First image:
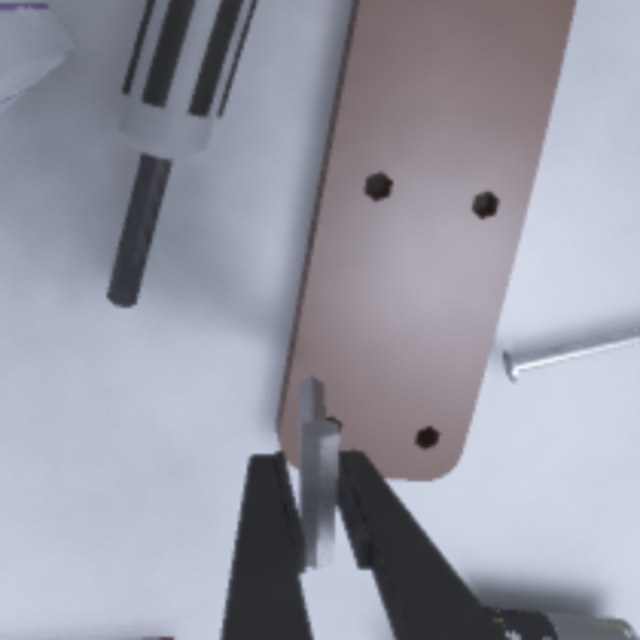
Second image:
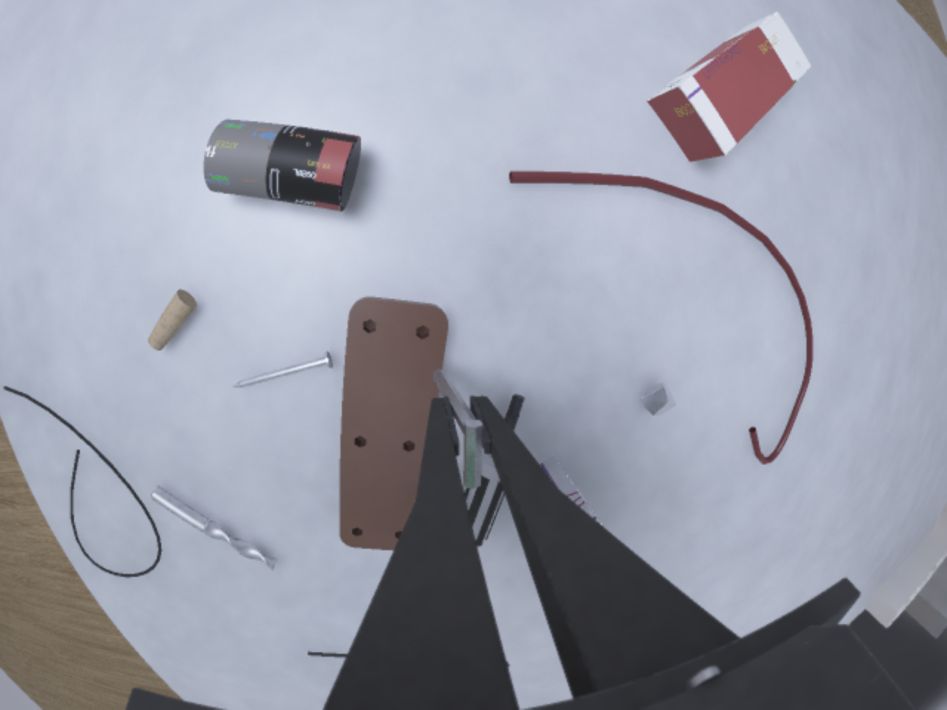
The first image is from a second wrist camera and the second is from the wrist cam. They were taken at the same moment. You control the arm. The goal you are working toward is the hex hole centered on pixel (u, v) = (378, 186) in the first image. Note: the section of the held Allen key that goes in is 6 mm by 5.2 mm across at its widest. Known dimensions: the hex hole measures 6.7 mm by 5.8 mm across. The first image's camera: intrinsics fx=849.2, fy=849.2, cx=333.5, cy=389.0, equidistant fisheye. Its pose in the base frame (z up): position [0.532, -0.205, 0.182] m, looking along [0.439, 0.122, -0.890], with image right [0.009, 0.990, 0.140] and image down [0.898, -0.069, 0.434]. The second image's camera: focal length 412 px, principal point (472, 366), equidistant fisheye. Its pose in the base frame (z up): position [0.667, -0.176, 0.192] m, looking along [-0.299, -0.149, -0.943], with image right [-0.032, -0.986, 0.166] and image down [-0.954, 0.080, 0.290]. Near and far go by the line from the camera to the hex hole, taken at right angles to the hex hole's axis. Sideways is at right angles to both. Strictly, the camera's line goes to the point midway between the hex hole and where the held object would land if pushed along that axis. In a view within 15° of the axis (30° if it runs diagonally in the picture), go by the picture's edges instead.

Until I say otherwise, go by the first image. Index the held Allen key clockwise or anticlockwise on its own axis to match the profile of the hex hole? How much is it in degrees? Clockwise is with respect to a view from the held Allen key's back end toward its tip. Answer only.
Clockwise, 8°
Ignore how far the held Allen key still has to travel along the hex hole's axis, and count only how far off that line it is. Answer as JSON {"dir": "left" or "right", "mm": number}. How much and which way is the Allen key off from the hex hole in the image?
{"dir": "left", "mm": 30.9}
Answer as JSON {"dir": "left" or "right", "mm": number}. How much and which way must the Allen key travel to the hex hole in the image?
{"dir": "right", "mm": 30.9}
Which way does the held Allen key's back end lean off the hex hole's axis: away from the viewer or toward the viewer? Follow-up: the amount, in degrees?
Toward, 3°
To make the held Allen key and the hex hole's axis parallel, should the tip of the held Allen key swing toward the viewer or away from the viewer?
Toward
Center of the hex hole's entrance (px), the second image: (408, 446)
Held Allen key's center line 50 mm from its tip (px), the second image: (468, 423)
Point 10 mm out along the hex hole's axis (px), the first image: (388, 197)
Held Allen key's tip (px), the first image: (311, 388)
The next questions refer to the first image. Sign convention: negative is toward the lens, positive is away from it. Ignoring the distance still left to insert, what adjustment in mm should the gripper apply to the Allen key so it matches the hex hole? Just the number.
-30.2
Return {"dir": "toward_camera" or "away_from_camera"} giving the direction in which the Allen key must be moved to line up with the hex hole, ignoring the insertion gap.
{"dir": "toward_camera"}
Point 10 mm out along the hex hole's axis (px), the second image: (409, 455)
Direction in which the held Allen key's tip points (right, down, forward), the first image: [-0.04, -0.42, 0.91]
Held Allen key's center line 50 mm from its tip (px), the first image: (315, 519)
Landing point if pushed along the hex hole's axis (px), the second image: (436, 366)
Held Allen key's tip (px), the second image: (438, 374)
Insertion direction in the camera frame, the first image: [-0.14, -0.43, 0.89]
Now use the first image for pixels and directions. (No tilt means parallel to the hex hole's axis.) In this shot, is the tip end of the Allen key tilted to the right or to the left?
It's tilted to the right.
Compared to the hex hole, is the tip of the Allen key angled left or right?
Right.
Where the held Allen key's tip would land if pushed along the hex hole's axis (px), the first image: (304, 364)
